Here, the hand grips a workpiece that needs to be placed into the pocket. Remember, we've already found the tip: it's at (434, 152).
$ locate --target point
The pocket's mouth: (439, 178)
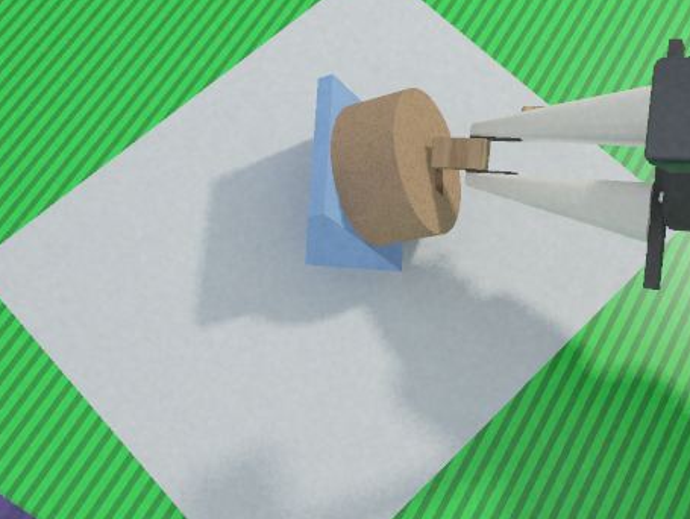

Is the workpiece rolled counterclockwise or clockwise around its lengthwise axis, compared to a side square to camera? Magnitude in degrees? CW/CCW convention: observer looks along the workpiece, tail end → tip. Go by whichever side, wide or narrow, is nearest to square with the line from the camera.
clockwise, 8°
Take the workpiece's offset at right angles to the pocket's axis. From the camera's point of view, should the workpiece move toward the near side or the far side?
Toward the far side.
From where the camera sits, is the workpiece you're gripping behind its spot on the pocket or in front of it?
In front
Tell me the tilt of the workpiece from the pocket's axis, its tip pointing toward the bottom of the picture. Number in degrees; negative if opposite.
-15
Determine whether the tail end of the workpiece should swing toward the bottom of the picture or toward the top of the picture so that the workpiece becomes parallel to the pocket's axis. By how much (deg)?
up, 15°
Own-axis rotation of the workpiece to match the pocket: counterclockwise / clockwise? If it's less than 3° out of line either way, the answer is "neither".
clockwise
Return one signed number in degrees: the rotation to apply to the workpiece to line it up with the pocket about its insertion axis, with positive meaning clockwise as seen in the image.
18
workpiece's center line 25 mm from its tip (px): (479, 154)
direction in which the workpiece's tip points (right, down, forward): [-0.84, -0.08, 0.53]
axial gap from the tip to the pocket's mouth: 3.4 mm
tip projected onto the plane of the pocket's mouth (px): (428, 154)
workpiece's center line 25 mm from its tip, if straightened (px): (479, 142)
